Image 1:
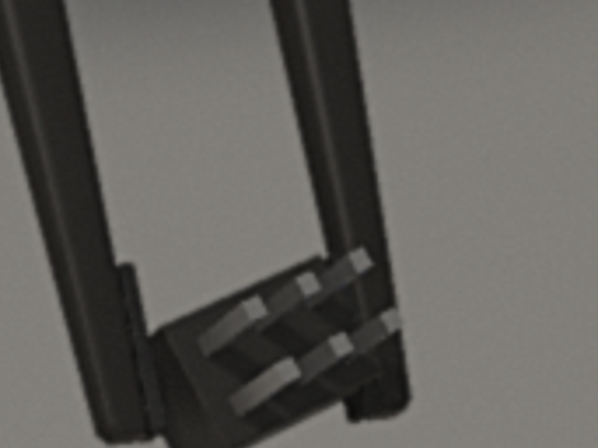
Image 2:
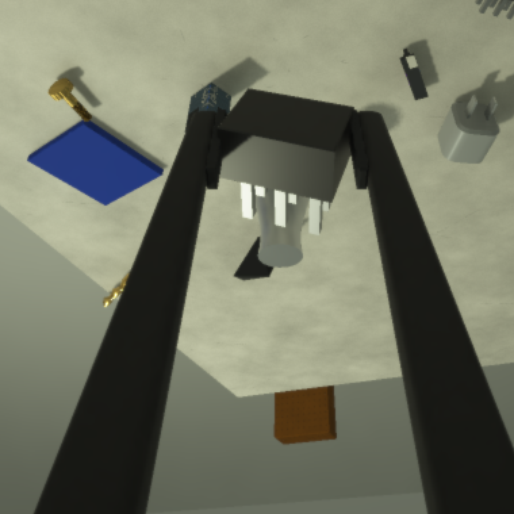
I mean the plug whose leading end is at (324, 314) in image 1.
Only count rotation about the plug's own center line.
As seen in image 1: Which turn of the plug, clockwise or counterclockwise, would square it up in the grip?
clockwise

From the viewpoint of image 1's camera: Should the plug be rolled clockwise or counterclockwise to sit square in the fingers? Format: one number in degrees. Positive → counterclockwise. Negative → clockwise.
-19
